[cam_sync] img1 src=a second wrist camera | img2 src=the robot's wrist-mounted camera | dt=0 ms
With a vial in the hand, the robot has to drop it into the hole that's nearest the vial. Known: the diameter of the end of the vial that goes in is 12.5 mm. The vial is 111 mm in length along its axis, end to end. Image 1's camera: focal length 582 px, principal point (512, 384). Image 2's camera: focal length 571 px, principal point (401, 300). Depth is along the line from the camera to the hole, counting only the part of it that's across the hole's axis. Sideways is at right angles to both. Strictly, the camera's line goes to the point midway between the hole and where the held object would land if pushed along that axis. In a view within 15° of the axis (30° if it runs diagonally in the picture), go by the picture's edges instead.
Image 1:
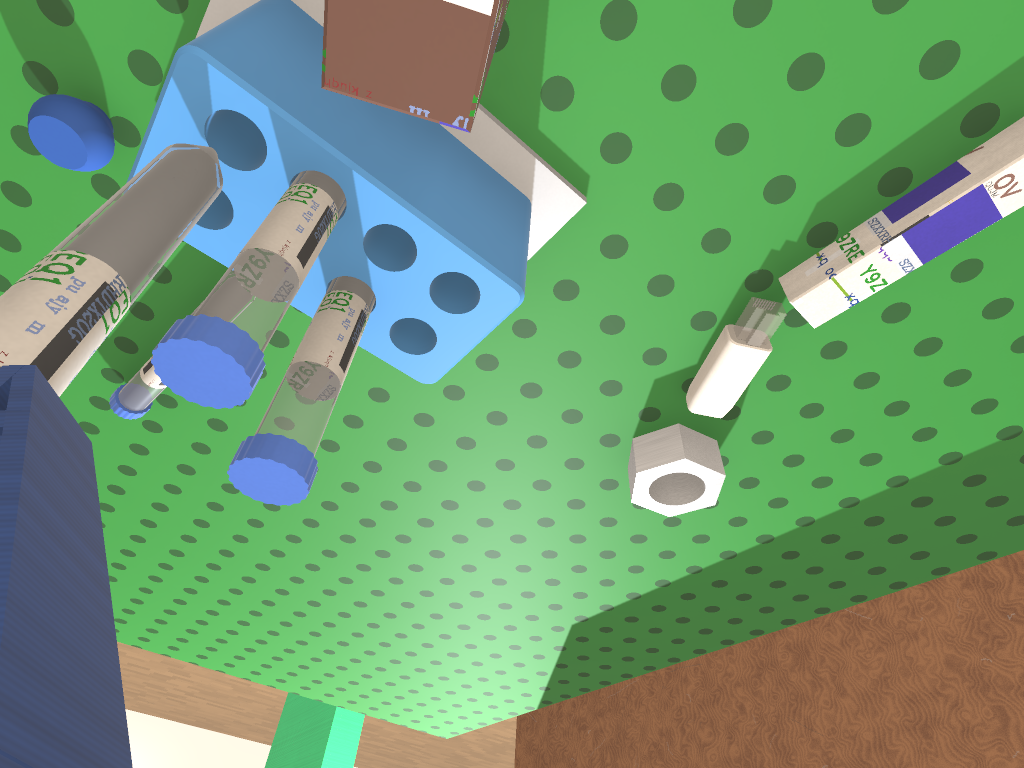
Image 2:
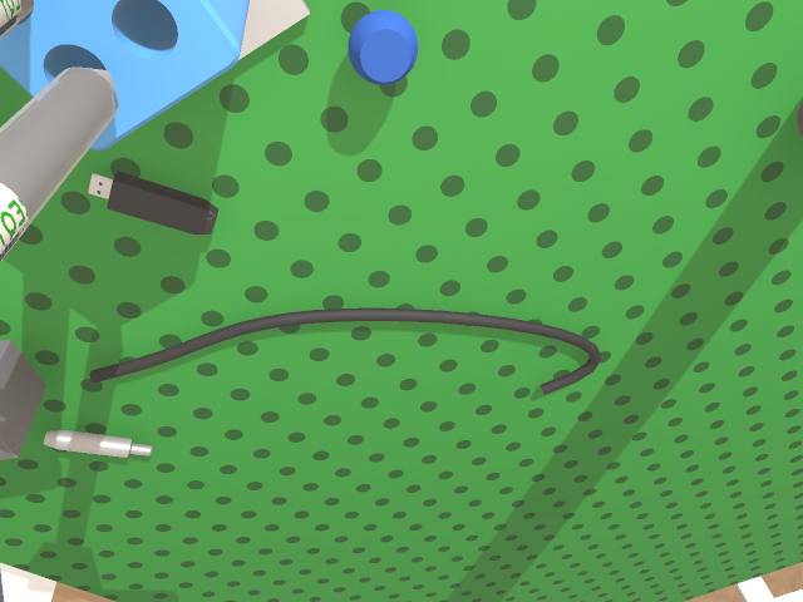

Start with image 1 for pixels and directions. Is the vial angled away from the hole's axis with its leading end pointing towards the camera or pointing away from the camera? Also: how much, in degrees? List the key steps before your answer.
If it were straight, the vial would be seen about 36° from end-on
It's seen about 31° from end-on
Its back end leans 36 - 31 = 5° towards the camera, so its leading end points away from the camera
So: away, 5°
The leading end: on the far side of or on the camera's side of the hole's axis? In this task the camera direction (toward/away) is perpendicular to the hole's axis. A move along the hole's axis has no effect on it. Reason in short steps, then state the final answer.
Image 1: leading end at (210, 153), hole at (236, 141)
Image 2: leading end at (105, 76), hole at (77, 75)
Let g be the gap along the axis, d the offset away from image 1's camera, and s the offset downward in image 1
s ≈ -1.7 mm
In image 1 it looks 6.0 mm out along the axis: 0.56 g + 0.83 d + 0.01 s = 6.0
In image 2 it looks -3.5 mm out along the axis: 0.46 g - 0.78 d - 0.42 s = -3.5
Solving: g = 1.5 mm, d = 6.3 mm
So: far side
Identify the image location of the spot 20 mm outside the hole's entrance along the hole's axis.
(195, 181)
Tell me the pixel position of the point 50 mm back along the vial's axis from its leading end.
(100, 270)
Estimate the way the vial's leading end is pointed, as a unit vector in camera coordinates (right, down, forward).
[-0.04, -0.67, 0.74]
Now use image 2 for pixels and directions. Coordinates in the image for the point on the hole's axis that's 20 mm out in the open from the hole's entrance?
(50, 111)
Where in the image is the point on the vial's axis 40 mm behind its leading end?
(26, 162)
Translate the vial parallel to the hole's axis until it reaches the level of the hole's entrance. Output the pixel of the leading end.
(107, 74)
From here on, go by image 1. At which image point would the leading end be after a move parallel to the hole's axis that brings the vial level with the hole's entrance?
(212, 150)
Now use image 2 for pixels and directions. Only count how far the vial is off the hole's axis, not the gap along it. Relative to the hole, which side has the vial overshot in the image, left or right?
Right
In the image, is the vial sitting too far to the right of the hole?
Yes
